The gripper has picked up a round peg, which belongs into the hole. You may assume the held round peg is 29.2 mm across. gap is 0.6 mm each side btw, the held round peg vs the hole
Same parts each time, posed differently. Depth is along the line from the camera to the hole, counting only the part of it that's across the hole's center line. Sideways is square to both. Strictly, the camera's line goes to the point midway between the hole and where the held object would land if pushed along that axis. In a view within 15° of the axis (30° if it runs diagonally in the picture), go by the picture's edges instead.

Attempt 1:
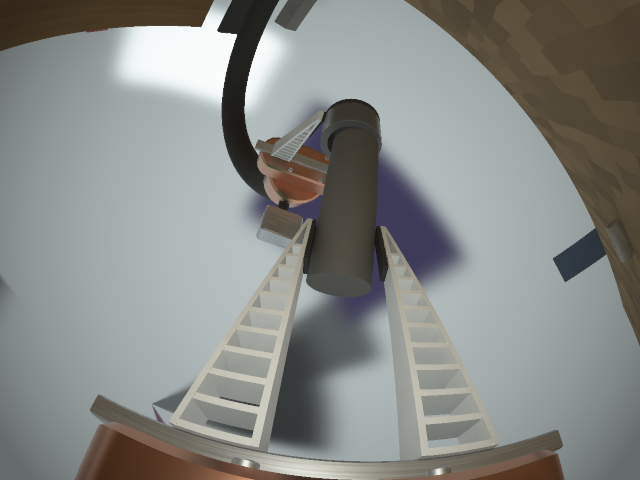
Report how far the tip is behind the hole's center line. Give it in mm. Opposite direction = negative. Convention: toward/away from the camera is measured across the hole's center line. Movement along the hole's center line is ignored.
-0.9
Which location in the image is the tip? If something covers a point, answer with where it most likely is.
(355, 146)
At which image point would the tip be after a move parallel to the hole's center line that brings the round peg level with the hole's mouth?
(355, 144)

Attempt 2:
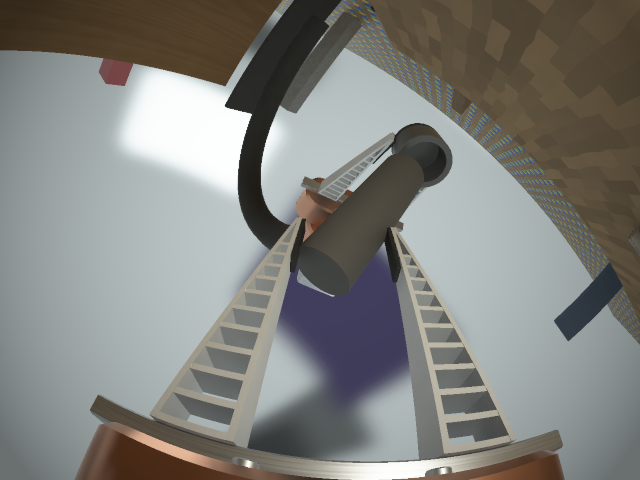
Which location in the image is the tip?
(402, 174)
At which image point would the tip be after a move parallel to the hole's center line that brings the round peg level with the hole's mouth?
(401, 168)

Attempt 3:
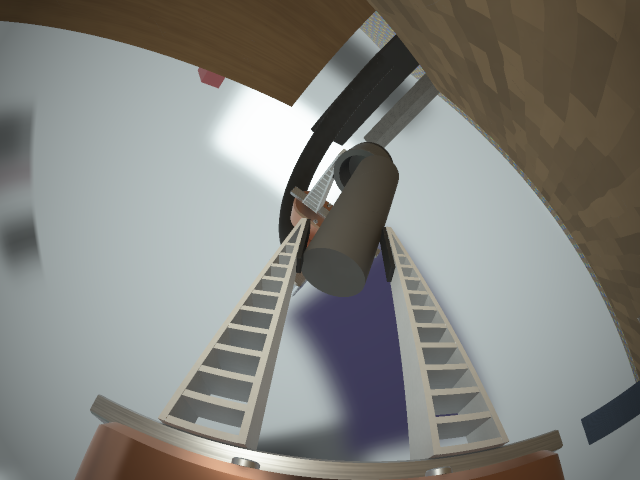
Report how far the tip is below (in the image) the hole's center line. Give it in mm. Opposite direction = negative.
-4.5
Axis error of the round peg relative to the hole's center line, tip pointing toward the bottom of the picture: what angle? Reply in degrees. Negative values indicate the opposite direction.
-8
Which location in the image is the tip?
(377, 175)
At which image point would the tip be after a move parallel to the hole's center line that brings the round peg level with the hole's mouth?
(379, 173)
